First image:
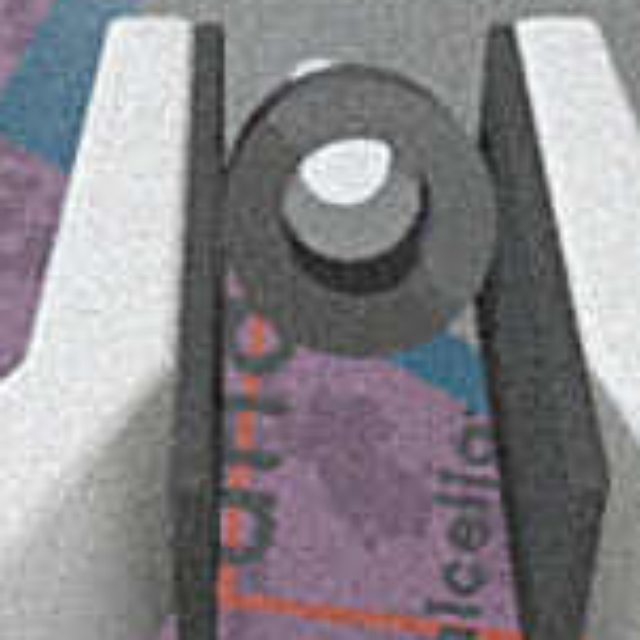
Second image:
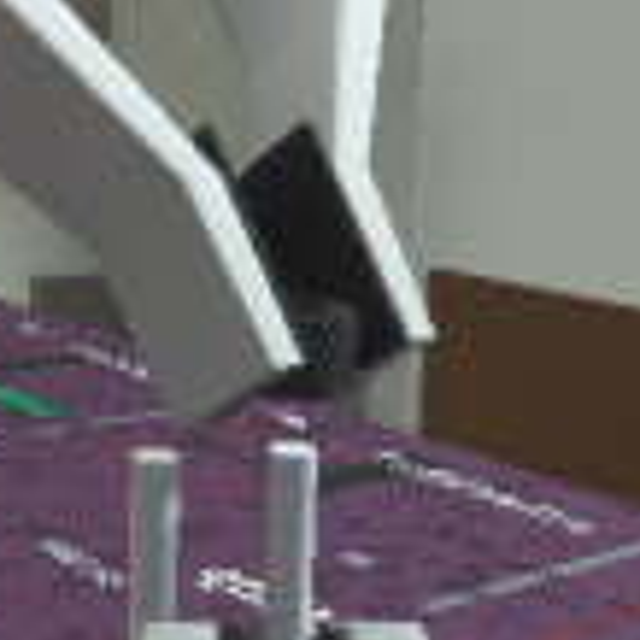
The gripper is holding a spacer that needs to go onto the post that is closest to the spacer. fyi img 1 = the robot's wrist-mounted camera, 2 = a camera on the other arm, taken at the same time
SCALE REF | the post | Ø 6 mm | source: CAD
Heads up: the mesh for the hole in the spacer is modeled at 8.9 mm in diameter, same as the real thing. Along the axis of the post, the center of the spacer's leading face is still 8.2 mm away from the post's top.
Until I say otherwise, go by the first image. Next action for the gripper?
It's lined up and straight, so guide it straight on.
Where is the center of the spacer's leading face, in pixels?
(350, 189)
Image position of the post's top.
(343, 158)
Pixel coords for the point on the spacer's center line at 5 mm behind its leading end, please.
(354, 203)
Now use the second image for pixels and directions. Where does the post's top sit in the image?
(293, 448)
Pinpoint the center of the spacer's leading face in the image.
(291, 385)
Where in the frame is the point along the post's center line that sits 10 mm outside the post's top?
(296, 372)
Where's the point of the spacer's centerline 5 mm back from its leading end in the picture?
(292, 346)
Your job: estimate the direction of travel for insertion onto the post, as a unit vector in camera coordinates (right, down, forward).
[-0.02, 0.97, 0.25]
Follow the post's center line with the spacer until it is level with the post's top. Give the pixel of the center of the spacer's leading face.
(289, 447)
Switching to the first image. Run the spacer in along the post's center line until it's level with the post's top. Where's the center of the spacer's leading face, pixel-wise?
(343, 169)
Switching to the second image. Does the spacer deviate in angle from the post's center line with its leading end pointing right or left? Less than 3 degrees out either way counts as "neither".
neither
